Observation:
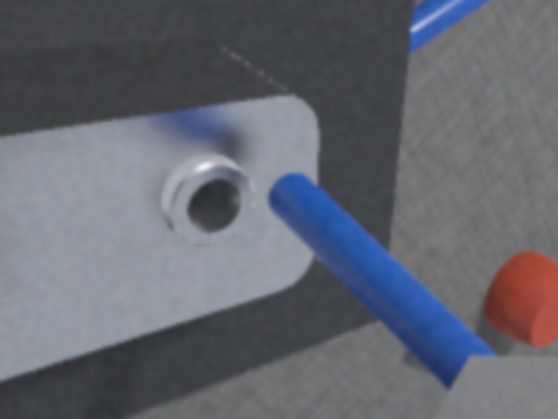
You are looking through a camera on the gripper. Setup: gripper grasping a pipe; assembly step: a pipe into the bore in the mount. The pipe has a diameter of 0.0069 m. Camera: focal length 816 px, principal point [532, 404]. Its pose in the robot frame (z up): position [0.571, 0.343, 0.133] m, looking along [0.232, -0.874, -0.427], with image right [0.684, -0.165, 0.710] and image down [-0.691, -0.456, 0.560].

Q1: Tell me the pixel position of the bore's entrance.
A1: [215, 206]
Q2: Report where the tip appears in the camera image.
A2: [290, 194]
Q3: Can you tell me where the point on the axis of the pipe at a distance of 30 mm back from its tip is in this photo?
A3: [419, 320]
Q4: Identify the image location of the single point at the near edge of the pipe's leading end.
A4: [275, 181]
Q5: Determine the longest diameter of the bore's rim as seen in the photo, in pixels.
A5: 59 px
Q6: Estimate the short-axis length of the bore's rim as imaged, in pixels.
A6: 49 px
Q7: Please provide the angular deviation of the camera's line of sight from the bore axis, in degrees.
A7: 40 deg
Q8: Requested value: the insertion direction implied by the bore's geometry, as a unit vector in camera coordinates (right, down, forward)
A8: [-0.71, -0.56, 0.43]
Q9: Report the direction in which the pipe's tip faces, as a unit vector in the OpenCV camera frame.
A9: [-0.65, -0.62, 0.44]
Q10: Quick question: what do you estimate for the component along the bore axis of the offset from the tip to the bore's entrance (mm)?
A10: 5.0 mm
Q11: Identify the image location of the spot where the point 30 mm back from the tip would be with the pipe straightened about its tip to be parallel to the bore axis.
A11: [434, 306]
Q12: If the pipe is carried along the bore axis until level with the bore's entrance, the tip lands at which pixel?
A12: [269, 178]
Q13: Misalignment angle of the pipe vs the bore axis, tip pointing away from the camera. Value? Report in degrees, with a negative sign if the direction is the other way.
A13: +1
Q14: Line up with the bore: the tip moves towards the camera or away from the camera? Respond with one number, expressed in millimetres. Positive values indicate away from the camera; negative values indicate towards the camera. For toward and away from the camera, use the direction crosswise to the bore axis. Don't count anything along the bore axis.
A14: -4.2
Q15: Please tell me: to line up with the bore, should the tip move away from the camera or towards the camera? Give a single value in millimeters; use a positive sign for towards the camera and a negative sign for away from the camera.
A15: +4.2
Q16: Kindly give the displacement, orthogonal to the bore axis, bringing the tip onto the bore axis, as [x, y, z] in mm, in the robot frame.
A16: [-8.4, 2.3, 0.0]
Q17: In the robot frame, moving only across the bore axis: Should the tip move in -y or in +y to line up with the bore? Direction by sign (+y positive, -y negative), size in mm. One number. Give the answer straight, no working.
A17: +2.3
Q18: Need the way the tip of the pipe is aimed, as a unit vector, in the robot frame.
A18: [0.09, 0.01, -1.00]
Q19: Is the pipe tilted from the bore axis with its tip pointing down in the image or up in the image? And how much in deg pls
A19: Up, 5 deg
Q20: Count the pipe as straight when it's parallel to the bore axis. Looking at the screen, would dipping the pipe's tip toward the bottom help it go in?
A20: Yes
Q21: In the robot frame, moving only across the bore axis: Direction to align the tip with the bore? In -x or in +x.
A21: -x
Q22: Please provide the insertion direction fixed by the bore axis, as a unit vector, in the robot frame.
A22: [0.00, 0.00, -1.00]
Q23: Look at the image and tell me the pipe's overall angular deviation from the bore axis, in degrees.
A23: 5 deg
